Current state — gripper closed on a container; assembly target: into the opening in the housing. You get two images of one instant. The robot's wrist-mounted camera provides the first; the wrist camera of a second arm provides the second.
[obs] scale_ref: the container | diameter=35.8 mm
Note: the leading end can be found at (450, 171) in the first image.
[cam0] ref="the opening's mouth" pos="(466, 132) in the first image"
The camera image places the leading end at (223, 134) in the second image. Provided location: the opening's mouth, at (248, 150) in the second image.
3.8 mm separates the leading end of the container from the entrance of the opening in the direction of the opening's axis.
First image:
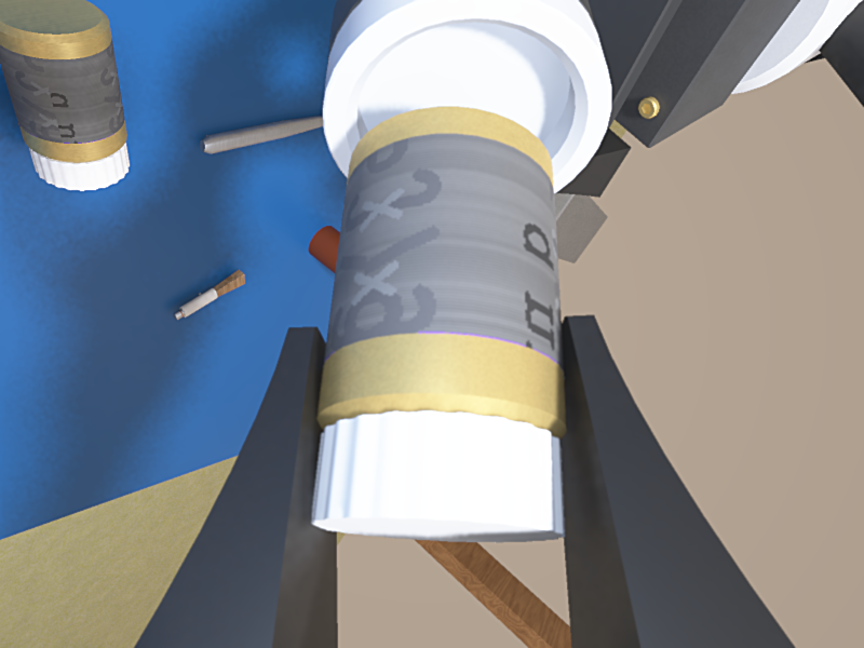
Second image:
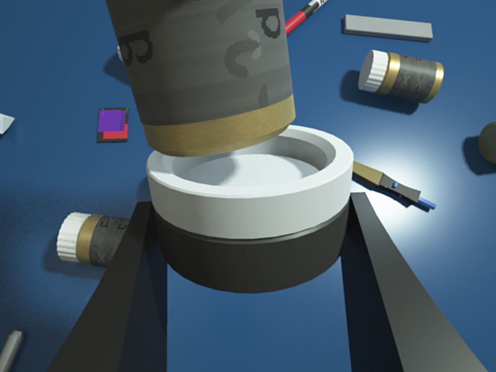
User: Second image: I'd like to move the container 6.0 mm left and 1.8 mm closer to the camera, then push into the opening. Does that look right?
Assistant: Not yet. That move goes the wrong way. Tilt the container's rear end 7° right and 3° closer to the camera, pivoting on its leading end. Shift the container 6.0 mm right and 1.8 mm closer to the camera. Then guide it straight in.

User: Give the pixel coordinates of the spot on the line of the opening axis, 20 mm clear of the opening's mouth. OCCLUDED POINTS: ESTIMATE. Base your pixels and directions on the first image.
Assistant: (473, 221)

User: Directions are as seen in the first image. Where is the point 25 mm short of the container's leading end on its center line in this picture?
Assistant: (445, 297)

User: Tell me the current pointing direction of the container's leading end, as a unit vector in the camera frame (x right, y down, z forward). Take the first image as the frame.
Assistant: [0.05, -0.91, 0.41]

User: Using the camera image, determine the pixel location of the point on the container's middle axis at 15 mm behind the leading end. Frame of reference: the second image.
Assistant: (210, 70)

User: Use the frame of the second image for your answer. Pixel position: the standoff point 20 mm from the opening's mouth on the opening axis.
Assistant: (244, 63)

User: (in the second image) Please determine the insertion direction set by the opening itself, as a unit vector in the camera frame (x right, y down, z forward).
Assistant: [0.05, 0.90, 0.42]

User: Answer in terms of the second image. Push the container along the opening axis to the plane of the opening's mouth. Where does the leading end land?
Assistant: (224, 149)

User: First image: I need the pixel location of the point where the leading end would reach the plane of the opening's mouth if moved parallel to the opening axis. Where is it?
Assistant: (449, 156)
